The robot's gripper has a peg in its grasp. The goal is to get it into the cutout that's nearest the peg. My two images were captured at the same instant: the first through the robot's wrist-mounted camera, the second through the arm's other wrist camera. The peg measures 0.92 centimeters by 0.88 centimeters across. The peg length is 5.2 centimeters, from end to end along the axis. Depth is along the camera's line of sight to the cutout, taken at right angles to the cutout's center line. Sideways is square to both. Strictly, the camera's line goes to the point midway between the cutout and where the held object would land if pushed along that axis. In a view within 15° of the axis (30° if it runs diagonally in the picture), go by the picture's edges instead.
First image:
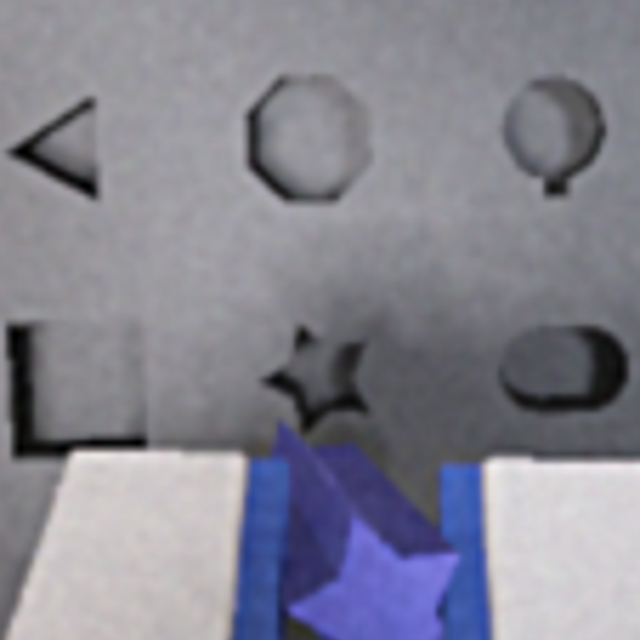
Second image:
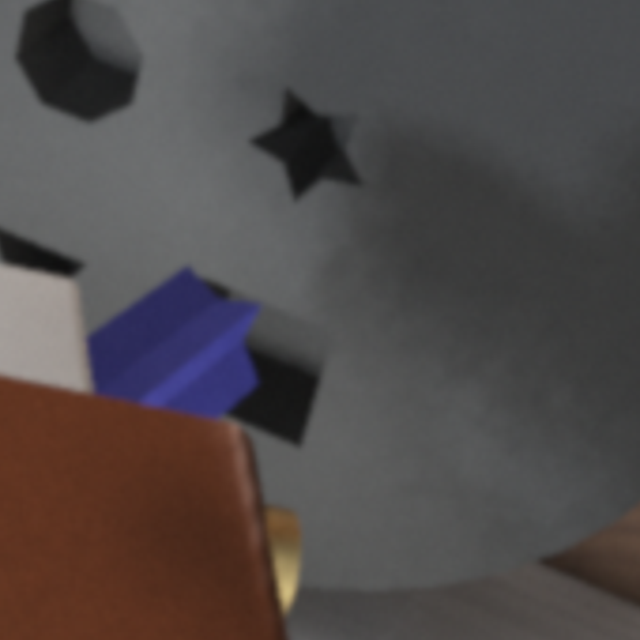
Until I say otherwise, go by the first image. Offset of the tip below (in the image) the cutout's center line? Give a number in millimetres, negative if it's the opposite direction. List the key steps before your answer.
Tip at (298, 482), cutout at (319, 379)
Gap along the axis ≈ 30.8 mm
Pushed straight in, it lands at (324, 419)
Its miss has a component of 40.5 px toward the bottom of the picture
Scale that way ≈ 11.72 px/mm
Offset = 40.5 / 11.72 = 3.5 mm
Answer: 3.5
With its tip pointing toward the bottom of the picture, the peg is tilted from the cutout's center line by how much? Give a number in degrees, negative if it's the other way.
3
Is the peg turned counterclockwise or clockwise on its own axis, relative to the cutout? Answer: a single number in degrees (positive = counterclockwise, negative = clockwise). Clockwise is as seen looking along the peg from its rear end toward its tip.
-4
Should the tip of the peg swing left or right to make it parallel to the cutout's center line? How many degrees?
9° right
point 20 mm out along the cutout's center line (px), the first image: (303, 413)
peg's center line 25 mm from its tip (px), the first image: (331, 533)
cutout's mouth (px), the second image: (309, 146)
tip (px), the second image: (205, 333)
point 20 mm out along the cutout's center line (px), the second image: (216, 251)
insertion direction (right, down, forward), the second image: [0.46, -0.35, 0.81]
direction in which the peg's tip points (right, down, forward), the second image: [0.47, -0.20, 0.86]
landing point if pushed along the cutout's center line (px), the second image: (351, 159)
